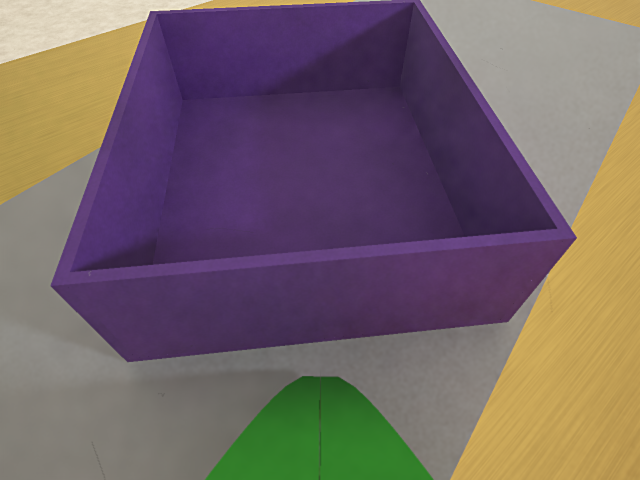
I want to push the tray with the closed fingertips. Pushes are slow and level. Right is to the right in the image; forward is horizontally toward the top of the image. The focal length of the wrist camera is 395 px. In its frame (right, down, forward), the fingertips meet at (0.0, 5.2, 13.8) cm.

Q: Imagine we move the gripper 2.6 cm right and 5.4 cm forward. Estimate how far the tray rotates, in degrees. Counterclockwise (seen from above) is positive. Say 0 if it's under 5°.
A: 12
